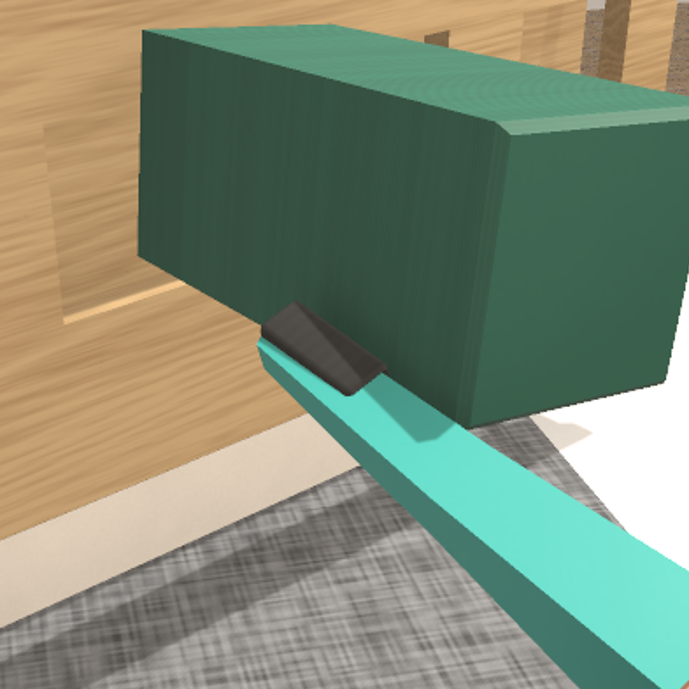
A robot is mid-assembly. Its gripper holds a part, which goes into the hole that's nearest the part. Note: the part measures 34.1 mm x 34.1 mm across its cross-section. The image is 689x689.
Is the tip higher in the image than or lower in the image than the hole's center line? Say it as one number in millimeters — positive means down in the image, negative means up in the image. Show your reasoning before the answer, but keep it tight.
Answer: Tip at (230, 137), hole at (141, 203)
Gap along the axis ≈ 15.2 mm
Pushed straight in, it lands at (175, 118)
Its miss has a component of 91.7 px up in the image
Scale that way ≈ 6.05 px/mm
Offset = 91.7 / 6.05 = 15.2 mm
Final answer: -15.2
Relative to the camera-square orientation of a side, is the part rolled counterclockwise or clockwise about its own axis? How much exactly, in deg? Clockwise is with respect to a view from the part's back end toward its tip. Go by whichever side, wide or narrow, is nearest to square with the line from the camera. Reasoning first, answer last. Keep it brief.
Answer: Across its tip, its midline runs from (225, 235) to (236, 33)
Square to the camera, that would run from (197, 232) to (265, 39)
So it's rolled about 20° counterclockwise
Final answer: Counterclockwise, 20 degrees
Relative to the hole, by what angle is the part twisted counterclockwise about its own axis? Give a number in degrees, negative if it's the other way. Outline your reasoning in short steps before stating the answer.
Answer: Across its tip, its midline runs from (225, 235) to (236, 33)
Matched to the hole, that would run from (235, 233) to (225, 34)
So it's rolled about 7° clockwise
Final answer: -7
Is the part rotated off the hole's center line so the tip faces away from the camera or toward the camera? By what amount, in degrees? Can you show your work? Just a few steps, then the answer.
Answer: If it were straight, the part would be seen about 40° from end-on
It's seen about 34° from end-on
Its back end leans 40 - 34 = 6° toward the camera, so its tip points away from the camera
Final answer: Away, 6 degrees
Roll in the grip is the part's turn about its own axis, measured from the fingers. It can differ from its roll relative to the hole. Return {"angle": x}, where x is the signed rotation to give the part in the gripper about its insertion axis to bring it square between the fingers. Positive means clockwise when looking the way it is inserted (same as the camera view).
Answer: {"angle": -28}
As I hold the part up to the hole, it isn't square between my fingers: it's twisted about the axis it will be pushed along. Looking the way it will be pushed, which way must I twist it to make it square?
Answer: Counterclockwise
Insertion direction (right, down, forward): [-0.58, -0.37, 0.72]
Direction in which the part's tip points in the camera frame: [-0.51, -0.37, 0.78]
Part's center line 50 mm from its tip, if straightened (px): (465, 218)
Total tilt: 6 degrees
